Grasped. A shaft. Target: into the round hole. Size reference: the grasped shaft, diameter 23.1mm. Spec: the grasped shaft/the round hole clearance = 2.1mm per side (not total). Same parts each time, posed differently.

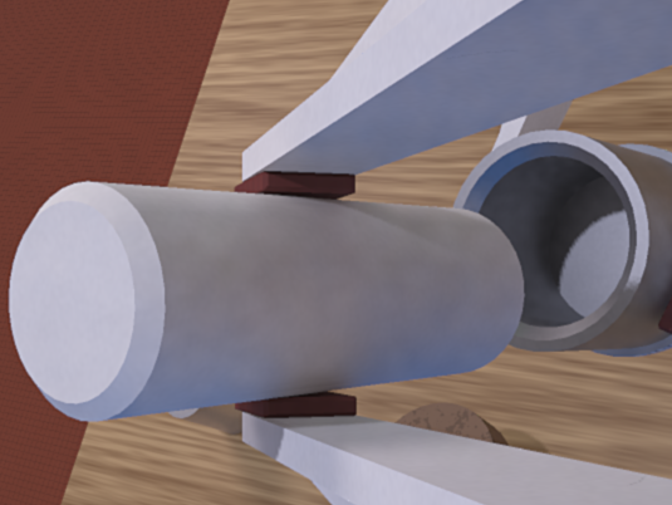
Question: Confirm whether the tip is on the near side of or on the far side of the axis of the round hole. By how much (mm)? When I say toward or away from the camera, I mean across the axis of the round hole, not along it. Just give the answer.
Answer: near side, 0.7 mm

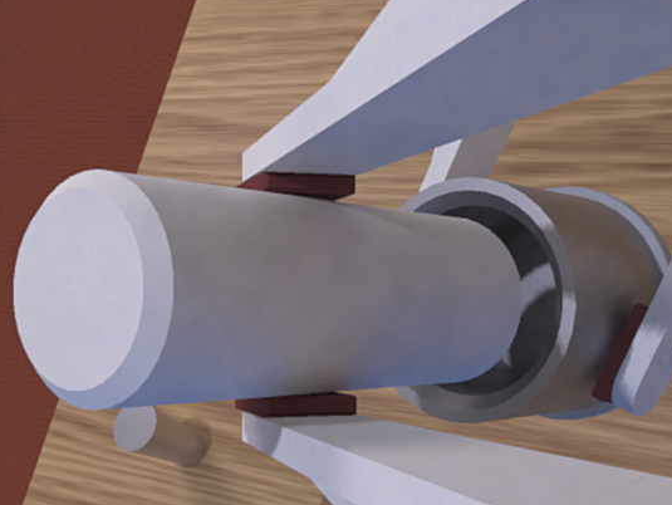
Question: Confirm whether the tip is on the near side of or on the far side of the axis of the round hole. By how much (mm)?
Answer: 0.0 mm

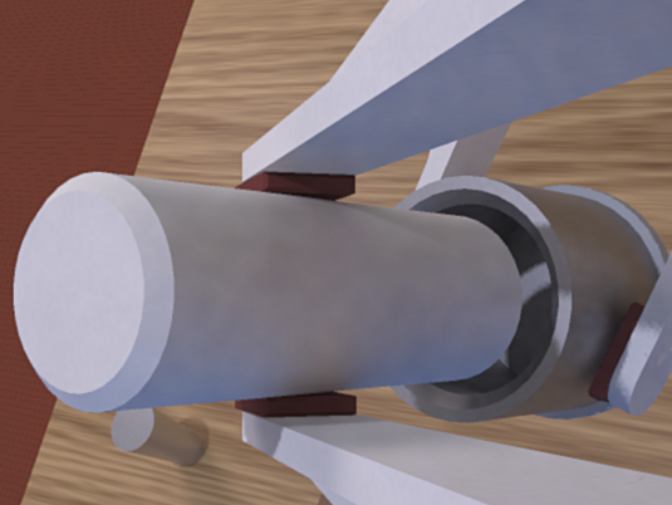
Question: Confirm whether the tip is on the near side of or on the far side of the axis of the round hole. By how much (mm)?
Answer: near side, 0.2 mm

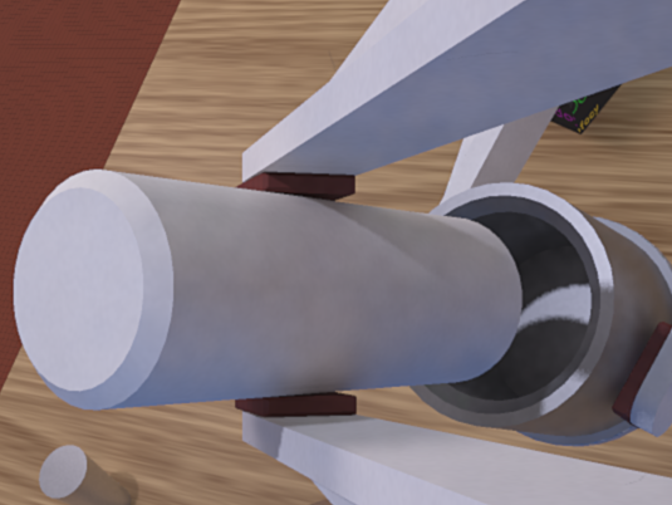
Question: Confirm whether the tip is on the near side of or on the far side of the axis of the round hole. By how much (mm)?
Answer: far side, 3.8 mm

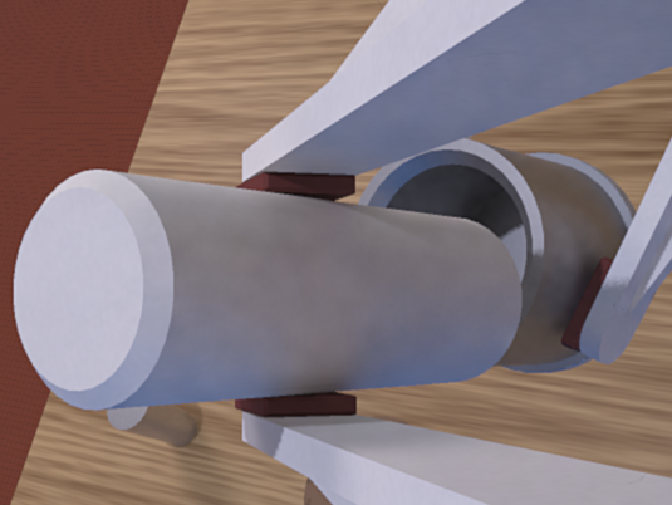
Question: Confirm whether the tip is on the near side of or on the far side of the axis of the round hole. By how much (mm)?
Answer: near side, 8.4 mm

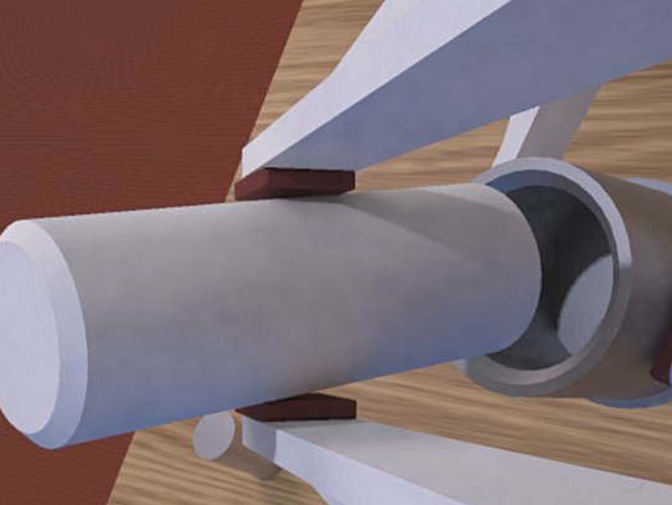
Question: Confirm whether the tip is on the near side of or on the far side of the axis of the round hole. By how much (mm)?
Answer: near side, 2.3 mm
